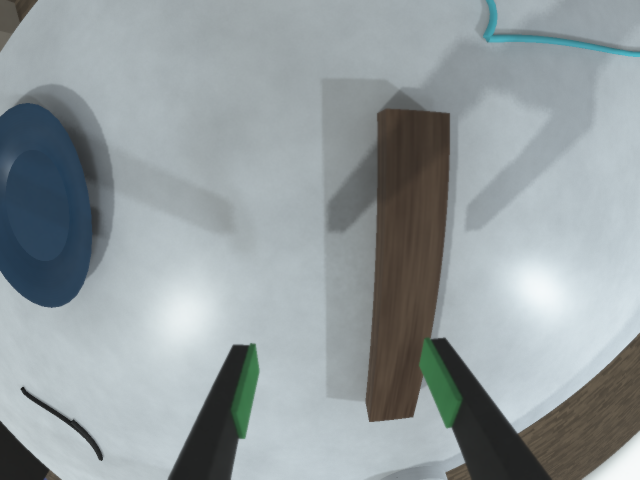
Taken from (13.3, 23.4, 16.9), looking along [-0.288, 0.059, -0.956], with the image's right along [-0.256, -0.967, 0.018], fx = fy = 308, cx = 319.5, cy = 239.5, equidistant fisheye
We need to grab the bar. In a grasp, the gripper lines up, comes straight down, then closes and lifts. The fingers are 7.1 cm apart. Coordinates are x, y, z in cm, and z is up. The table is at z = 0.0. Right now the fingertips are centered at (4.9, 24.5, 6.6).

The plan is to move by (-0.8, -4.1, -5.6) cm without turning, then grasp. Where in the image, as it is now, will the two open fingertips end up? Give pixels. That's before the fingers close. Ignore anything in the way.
(344, 293) and (456, 287)

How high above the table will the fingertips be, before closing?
0.9 cm

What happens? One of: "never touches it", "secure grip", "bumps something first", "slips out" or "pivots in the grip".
secure grip

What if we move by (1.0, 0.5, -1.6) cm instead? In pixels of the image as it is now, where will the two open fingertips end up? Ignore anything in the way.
(246, 320) and (399, 317)

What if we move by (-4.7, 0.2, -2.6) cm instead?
(289, 390) and (410, 384)

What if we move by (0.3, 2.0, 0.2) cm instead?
(213, 362) and (378, 362)

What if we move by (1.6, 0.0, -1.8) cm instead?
(251, 306) and (406, 303)

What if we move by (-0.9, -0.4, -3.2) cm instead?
(280, 331) and (412, 327)

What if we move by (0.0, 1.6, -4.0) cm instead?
(242, 316) and (372, 315)

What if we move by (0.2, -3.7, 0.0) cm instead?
(340, 336) and (494, 323)

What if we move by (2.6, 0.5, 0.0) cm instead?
(224, 307) and (404, 305)
